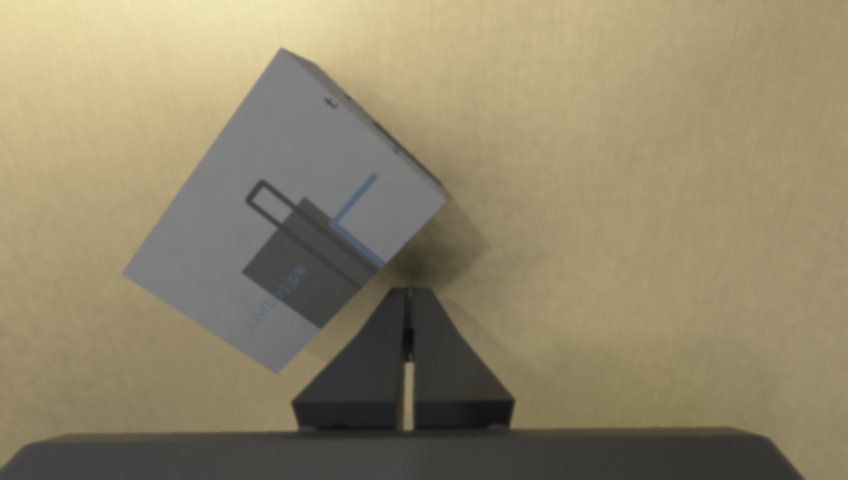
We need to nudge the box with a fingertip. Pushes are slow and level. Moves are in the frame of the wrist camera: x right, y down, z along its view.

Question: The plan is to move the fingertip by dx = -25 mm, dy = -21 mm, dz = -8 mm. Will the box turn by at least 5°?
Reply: No.
